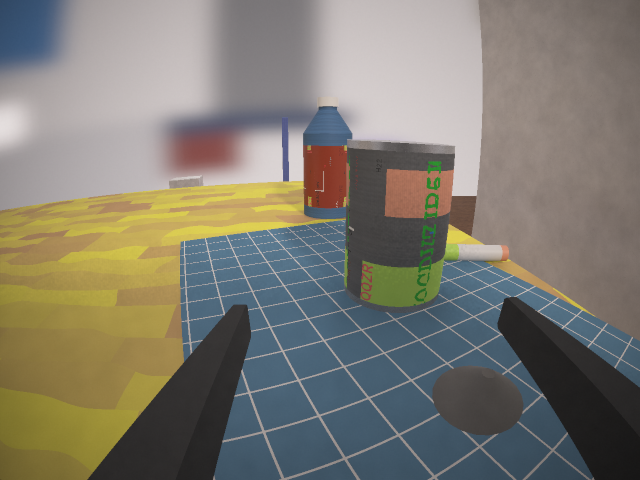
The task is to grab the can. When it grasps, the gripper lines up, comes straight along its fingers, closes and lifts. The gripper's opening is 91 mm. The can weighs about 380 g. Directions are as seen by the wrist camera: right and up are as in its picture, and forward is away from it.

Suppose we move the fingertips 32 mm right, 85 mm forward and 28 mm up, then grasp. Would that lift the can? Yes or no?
No

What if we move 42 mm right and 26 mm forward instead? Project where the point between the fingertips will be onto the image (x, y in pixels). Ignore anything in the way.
[464, 300]

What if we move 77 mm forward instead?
[357, 286]

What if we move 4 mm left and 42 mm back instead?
[403, 369]

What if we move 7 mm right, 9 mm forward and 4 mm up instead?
[398, 302]
